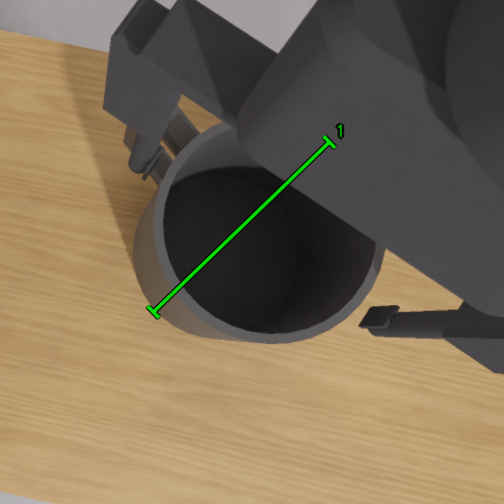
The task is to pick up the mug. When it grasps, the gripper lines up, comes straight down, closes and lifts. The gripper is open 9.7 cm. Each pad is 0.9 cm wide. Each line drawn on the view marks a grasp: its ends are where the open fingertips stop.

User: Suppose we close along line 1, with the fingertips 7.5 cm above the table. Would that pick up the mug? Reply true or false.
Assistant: true
